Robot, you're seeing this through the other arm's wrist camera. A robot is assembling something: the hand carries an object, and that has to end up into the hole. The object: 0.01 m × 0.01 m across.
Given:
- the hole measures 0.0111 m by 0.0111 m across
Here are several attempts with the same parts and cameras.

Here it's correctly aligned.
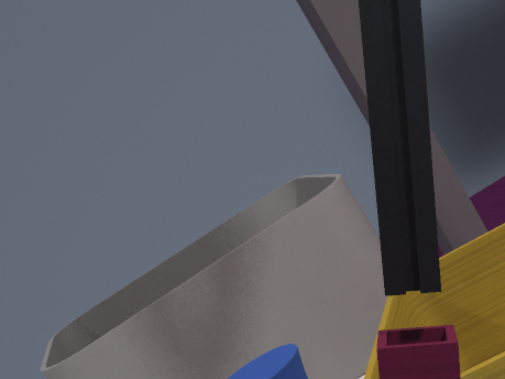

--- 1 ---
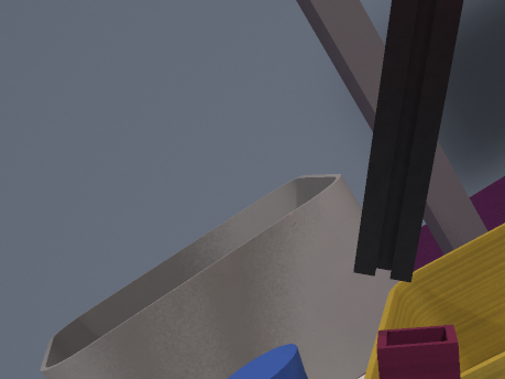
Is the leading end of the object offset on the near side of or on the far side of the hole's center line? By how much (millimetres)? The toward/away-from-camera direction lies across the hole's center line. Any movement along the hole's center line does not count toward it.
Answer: 3.9 mm to the near side
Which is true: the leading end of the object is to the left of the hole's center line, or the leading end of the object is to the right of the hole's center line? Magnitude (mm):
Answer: 4.6 mm left
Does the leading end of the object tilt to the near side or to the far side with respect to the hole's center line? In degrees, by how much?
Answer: 22° to the far side
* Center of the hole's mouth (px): (416, 336)
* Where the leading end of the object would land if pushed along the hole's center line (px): (391, 343)

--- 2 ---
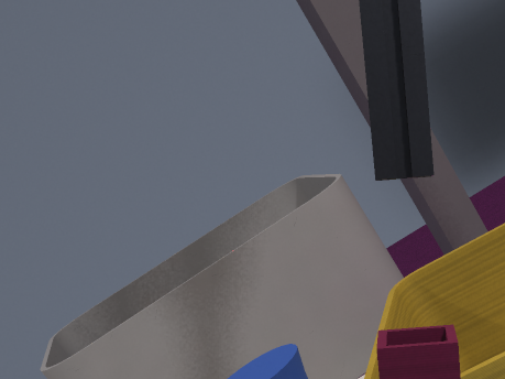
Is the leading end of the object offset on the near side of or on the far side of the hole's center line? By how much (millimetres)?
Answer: 0.3 mm to the near side
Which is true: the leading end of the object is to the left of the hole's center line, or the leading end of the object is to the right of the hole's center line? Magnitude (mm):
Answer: 0.0 mm
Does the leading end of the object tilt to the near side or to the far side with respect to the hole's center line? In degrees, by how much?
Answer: 5° to the near side
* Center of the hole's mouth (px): (416, 336)
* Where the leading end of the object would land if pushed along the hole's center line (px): (416, 336)

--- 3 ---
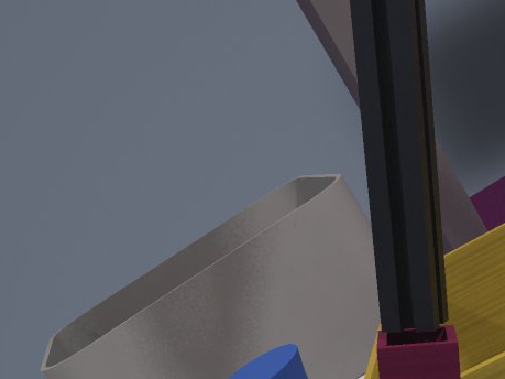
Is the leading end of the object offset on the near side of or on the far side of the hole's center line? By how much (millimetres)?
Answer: 1.4 mm to the far side
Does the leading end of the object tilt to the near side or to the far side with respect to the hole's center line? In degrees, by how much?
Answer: 1° to the near side
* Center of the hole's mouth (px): (416, 336)
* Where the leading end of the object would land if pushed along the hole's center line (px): (416, 334)

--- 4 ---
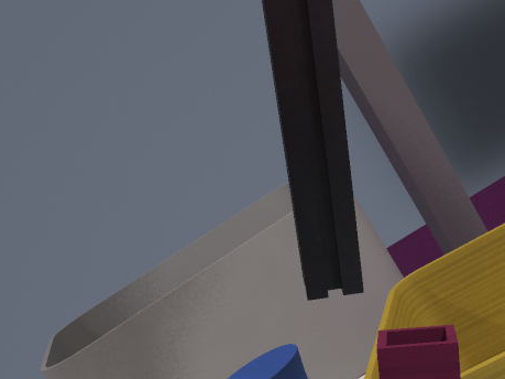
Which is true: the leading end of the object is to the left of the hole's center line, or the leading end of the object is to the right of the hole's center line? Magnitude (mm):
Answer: 14.4 mm left
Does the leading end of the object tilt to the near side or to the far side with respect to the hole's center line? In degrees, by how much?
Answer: 17° to the far side
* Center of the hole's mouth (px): (416, 336)
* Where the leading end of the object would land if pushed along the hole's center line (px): (338, 341)

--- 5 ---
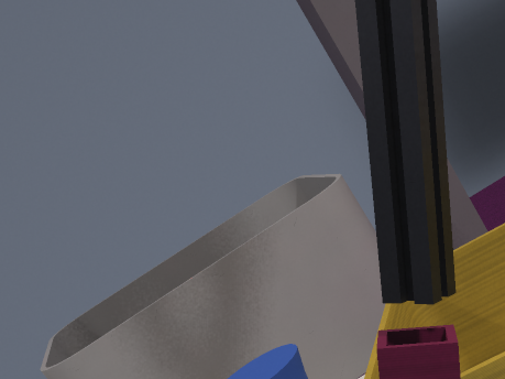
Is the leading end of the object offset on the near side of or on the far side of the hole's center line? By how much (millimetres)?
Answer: 1.2 mm to the near side
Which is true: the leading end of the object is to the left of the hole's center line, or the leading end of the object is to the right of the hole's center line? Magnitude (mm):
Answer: 1.1 mm right
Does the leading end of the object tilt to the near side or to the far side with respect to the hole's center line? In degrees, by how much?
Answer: 0°
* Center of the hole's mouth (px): (416, 336)
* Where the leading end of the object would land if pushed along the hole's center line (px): (422, 337)
